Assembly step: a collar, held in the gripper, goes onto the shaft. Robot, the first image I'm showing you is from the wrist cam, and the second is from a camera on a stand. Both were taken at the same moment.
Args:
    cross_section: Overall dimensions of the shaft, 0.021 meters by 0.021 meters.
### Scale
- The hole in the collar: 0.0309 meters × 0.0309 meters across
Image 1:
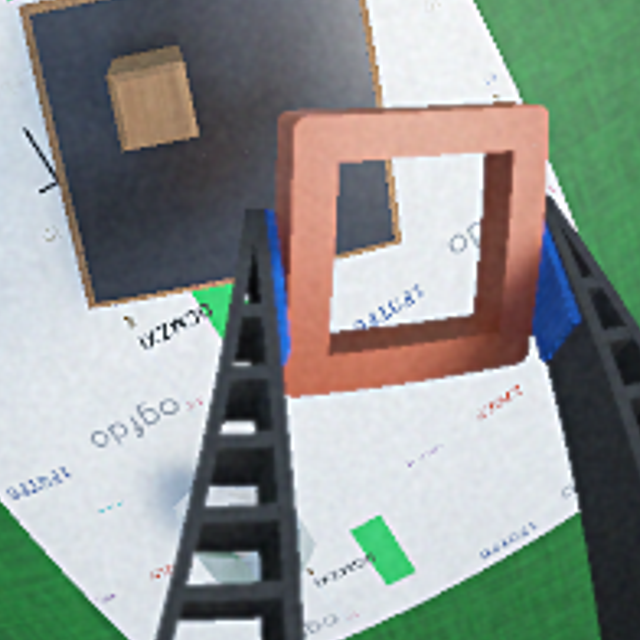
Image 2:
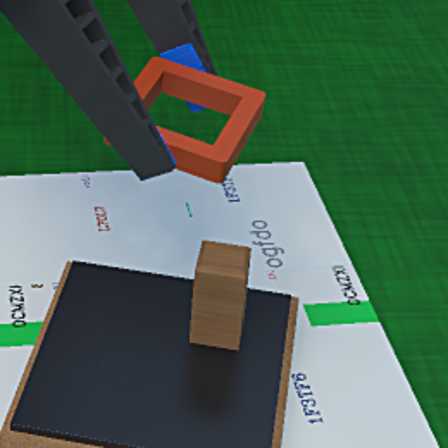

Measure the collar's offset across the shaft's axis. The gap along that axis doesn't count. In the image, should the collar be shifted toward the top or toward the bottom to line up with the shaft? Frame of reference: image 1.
Toward the top
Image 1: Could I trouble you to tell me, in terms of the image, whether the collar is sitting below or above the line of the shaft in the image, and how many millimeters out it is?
Below, 6.5 mm
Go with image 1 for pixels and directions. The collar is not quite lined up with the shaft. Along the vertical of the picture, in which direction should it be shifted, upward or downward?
Upward
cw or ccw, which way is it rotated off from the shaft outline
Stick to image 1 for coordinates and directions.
cw
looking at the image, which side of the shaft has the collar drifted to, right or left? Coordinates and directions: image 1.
right
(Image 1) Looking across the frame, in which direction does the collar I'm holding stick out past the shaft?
To the right.
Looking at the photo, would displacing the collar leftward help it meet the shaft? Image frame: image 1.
Yes
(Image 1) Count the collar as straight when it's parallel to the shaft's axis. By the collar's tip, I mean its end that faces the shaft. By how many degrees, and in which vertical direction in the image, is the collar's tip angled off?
6° down
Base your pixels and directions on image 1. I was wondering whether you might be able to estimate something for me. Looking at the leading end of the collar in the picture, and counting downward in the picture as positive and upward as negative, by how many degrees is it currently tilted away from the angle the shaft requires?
+6°
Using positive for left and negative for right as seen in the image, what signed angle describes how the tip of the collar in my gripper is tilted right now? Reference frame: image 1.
5°
